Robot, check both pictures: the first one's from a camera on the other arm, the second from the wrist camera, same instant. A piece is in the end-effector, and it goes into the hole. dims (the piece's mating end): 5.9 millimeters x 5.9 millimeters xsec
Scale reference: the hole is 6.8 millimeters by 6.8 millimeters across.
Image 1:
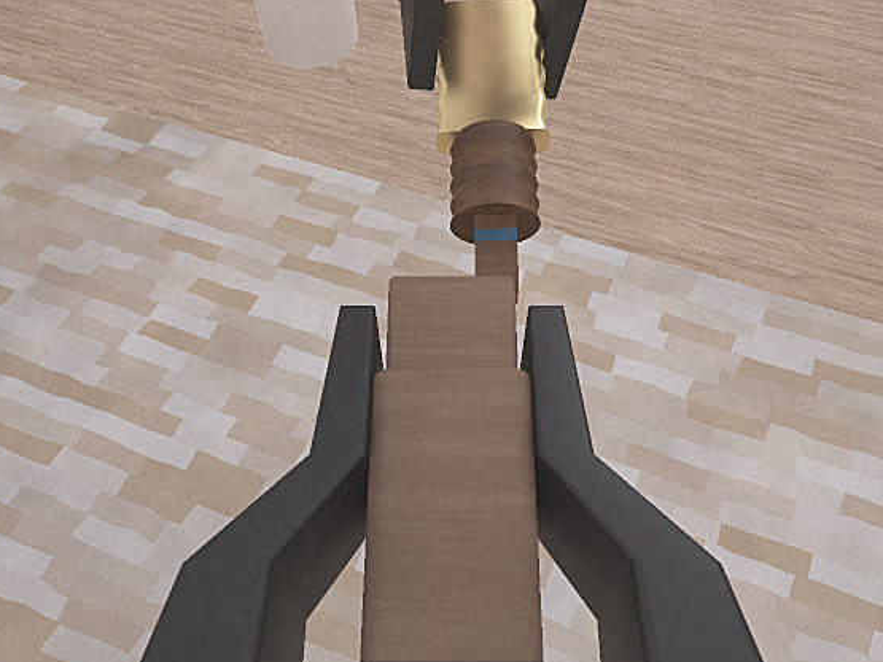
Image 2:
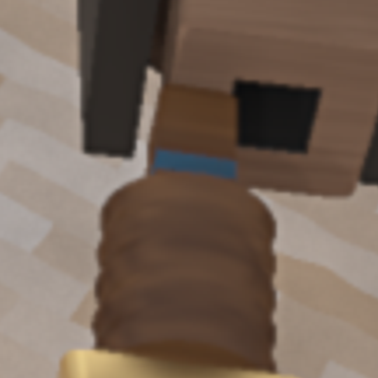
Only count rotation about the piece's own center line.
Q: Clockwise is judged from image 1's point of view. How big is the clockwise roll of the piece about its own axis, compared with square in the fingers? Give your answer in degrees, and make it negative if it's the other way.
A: -9
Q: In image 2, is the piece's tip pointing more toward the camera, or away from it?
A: away
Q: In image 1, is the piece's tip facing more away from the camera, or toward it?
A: toward
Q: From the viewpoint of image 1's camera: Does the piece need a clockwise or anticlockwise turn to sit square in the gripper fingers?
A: clockwise
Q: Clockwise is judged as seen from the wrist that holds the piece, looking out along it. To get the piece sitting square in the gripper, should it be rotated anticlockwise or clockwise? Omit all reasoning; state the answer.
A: anticlockwise
